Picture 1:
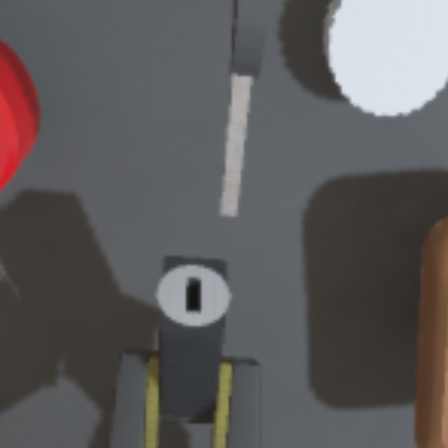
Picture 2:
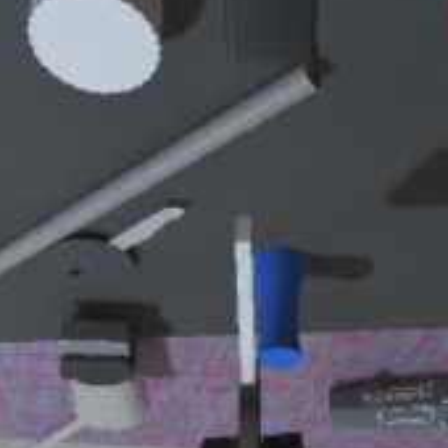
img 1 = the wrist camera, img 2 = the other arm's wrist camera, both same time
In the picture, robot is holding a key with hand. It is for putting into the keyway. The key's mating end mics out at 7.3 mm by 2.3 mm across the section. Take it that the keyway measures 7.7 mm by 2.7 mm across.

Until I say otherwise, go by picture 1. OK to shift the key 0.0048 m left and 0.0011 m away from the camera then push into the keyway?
Yes. It's already straight, so go ahead.

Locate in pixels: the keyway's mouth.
(193, 295)

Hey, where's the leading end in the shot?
(228, 209)

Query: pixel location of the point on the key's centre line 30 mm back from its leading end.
(244, 42)

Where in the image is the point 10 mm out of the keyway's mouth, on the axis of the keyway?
(195, 259)

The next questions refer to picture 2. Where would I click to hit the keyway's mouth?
(272, 47)

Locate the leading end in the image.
(243, 215)

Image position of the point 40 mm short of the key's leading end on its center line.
(250, 416)

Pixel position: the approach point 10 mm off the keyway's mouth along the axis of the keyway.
(272, 120)

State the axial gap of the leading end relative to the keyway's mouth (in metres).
0.0241 m

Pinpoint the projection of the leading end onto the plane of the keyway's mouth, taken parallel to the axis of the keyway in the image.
(237, 49)

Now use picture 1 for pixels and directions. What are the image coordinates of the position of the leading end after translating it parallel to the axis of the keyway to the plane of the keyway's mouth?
(219, 303)
